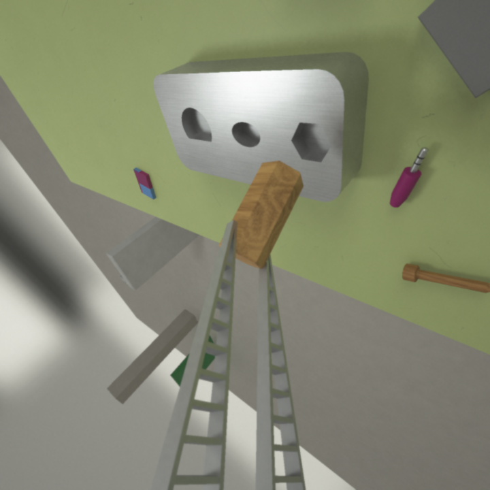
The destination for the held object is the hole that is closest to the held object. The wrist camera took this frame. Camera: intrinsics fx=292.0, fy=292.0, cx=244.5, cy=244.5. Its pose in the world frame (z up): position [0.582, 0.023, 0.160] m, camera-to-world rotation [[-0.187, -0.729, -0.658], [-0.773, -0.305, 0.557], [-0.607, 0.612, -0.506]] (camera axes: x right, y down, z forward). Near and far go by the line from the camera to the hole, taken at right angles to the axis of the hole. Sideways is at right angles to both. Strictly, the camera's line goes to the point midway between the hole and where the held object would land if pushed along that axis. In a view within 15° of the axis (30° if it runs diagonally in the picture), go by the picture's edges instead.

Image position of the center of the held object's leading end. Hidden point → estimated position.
(283, 173)
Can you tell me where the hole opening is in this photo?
(310, 142)
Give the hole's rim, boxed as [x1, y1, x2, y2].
[292, 122, 330, 162]
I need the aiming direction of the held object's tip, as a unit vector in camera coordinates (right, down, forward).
[0.45, -0.88, 0.16]
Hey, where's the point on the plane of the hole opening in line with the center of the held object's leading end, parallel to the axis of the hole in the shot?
(312, 147)
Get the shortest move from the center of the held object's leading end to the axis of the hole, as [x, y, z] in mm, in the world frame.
[2.1, 1.3, 0.0]
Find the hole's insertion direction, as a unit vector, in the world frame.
[0.00, 0.00, -1.00]
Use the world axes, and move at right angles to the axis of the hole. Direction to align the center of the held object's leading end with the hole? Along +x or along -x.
+x
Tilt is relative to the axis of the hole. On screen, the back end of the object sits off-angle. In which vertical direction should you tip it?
Up
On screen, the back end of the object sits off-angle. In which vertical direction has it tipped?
Down
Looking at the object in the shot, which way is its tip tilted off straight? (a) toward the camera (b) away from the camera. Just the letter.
a
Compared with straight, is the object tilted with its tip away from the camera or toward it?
It's tilted with its tip toward the camera.
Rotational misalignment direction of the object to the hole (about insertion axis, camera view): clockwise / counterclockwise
counterclockwise
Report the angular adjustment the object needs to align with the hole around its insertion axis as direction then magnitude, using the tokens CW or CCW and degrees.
CW 20
